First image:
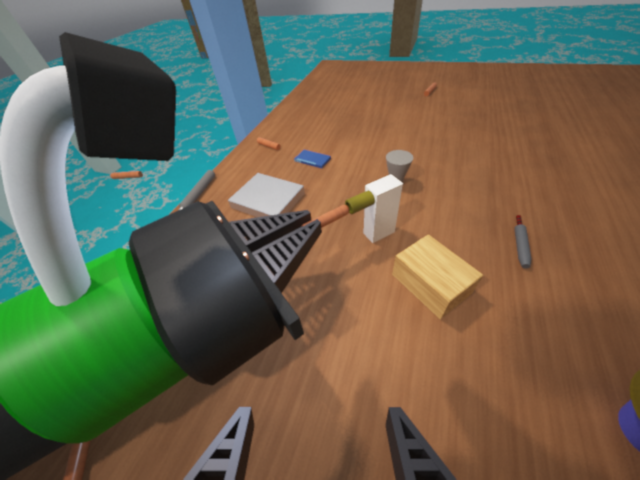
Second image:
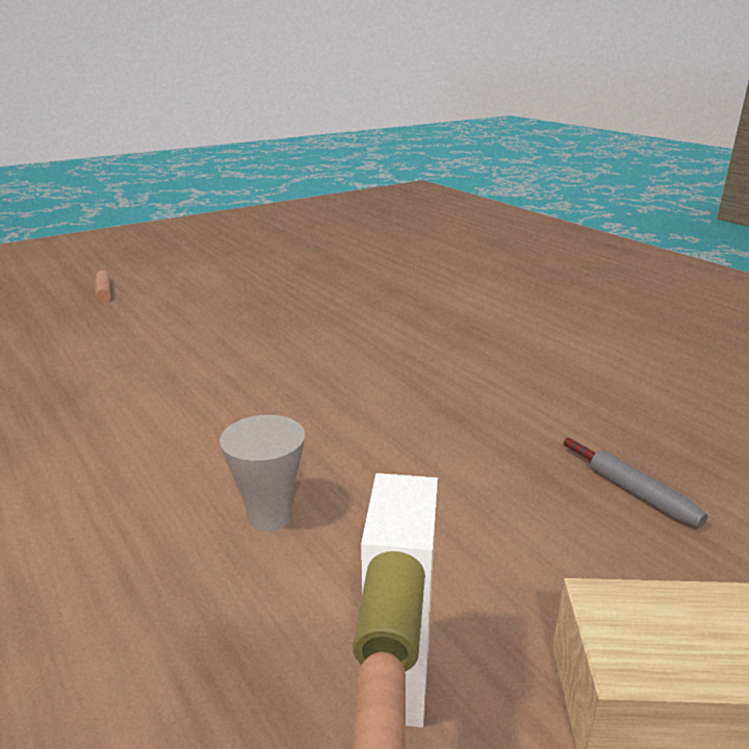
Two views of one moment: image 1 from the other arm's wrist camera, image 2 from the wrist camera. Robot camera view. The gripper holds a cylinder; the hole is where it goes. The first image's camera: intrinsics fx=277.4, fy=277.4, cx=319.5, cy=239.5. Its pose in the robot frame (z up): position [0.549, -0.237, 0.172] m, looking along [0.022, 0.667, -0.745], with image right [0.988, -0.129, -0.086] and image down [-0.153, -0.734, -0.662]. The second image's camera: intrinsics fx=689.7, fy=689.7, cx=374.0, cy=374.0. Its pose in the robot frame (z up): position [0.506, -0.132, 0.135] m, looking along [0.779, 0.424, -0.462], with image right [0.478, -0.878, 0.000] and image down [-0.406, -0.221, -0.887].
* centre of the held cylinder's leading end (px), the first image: (348,208)
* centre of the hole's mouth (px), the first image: (348,207)
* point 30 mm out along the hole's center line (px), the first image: (310,224)
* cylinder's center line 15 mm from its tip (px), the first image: (330,217)
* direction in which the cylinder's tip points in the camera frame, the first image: [0.83, -0.44, 0.33]
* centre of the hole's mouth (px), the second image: (385,653)
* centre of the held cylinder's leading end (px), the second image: (383,658)
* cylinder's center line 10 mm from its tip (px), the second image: (380,712)
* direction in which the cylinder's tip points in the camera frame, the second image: [0.05, -0.44, 0.90]
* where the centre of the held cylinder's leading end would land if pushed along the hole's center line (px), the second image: (383,657)
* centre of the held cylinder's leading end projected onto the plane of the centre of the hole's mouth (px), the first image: (348,208)
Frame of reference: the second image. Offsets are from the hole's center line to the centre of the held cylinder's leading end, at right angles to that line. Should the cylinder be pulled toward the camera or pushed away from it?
pulled
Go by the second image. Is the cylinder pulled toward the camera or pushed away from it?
pushed
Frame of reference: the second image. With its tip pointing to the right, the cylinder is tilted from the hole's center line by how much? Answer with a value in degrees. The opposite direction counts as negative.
-4.3
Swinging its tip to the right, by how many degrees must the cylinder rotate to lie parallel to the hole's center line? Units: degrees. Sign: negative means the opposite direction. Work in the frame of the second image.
4.3
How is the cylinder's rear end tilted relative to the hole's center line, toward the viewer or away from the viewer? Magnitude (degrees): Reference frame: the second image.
1.9° toward
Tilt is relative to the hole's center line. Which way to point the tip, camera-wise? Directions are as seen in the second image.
Toward the camera.
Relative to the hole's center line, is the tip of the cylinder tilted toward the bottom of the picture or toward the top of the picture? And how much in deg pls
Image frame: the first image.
2.2° up
